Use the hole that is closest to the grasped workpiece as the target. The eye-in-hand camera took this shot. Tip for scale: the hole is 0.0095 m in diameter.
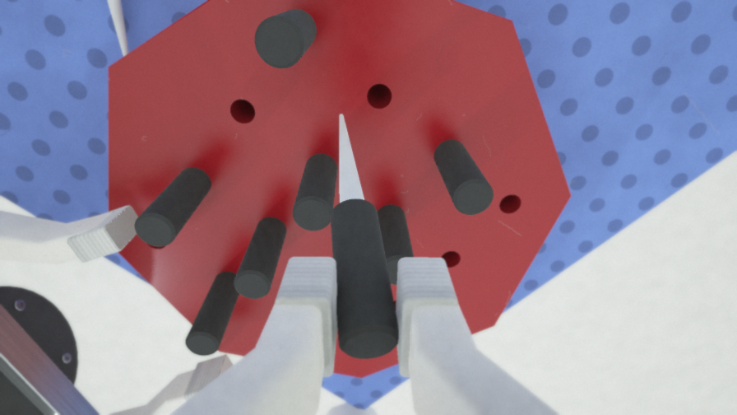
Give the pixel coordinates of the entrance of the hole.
(379, 96)
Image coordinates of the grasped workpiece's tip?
(341, 115)
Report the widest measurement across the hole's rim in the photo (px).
25 px
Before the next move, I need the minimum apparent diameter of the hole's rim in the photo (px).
25 px
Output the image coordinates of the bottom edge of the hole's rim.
(379, 108)
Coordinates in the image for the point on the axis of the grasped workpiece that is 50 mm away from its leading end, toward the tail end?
(352, 206)
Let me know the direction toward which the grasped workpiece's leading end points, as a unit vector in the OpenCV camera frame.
[-0.11, -0.68, 0.73]
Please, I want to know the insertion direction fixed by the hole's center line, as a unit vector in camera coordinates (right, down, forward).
[-0.02, -0.47, 0.88]
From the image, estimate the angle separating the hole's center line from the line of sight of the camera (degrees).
13°
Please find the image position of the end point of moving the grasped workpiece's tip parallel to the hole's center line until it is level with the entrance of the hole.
(341, 111)
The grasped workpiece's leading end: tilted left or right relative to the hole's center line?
Left
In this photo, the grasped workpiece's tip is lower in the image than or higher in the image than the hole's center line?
Lower
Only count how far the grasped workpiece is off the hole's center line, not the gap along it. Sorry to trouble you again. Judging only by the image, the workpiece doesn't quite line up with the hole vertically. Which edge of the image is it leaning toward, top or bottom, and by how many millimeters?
Bottom, 5.7 mm
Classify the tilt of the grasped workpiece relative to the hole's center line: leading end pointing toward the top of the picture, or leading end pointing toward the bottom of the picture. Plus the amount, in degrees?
Up, 15°
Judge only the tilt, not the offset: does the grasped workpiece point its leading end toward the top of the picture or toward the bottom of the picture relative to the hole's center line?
Up
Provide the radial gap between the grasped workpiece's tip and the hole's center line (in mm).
15.6 mm
